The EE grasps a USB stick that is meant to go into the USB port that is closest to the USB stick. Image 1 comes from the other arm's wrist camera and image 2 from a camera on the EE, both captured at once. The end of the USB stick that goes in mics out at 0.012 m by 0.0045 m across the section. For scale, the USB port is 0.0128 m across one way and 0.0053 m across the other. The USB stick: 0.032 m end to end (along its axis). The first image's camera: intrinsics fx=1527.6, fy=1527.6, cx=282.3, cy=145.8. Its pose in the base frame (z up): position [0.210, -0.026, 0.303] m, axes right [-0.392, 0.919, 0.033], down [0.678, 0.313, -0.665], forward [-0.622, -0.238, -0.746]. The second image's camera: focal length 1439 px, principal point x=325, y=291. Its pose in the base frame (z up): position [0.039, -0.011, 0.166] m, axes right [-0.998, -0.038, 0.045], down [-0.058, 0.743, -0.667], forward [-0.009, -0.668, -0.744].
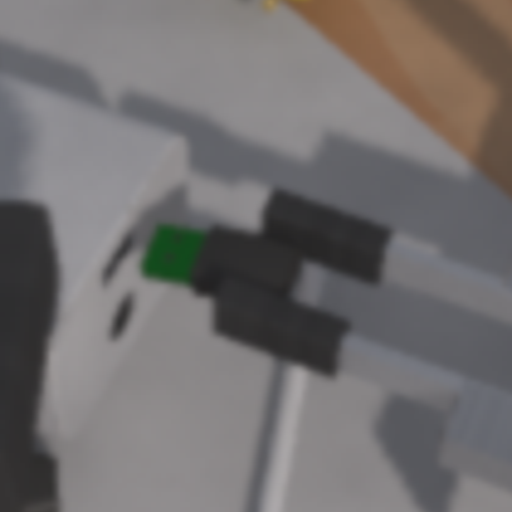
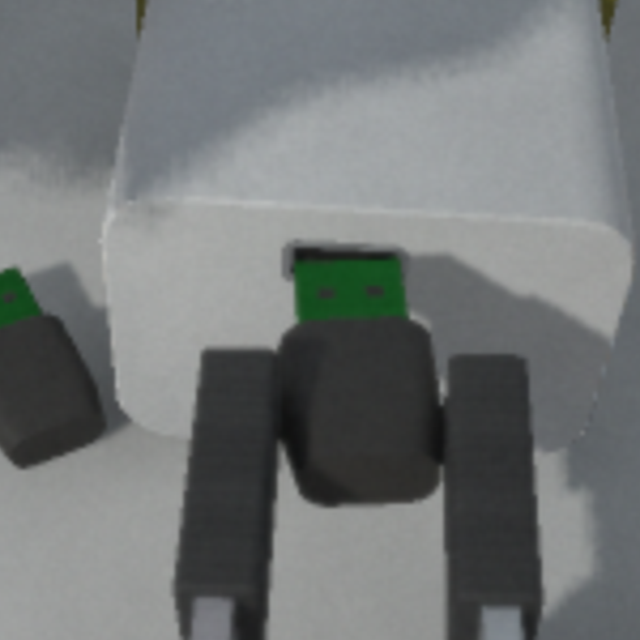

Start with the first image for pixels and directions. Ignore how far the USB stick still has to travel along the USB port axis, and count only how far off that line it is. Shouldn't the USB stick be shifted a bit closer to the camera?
No
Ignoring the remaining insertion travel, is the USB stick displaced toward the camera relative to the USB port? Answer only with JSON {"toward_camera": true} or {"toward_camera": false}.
{"toward_camera": true}
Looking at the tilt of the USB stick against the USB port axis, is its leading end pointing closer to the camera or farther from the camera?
farther
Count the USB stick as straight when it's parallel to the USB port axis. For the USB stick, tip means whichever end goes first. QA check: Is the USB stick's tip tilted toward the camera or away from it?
The tip is tilted 5° away from the camera.
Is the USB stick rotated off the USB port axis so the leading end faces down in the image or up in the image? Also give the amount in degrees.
9° down
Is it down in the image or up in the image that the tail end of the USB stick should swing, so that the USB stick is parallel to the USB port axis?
down
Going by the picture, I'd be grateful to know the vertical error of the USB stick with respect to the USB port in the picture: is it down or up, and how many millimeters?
Up, 4 mm
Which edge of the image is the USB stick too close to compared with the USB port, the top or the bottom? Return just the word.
top
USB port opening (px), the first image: x=117, y=257
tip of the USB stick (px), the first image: x=150, y=250
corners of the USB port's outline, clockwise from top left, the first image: x=130, y=229, x=131, y=244, x=104, y=286, x=103, y=271
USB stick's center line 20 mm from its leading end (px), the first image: x=238, y=266
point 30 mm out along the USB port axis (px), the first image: x=245, y=304
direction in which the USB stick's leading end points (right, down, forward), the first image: [-0.94, -0.15, 0.30]
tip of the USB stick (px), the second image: x=346, y=275
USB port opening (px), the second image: x=344, y=264
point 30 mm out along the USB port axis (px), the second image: x=336, y=471
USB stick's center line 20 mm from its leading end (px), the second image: x=360, y=397
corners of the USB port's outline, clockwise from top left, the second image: x=292, y=246, x=399, y=252, x=395, y=282, x=290, y=276
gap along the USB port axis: 8 mm
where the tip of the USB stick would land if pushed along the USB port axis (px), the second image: x=348, y=225
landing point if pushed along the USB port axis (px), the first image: x=116, y=237
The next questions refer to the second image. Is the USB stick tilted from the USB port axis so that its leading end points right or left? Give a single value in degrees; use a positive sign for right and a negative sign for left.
-5
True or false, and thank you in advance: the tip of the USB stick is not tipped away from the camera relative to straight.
False
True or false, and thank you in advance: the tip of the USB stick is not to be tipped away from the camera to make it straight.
True
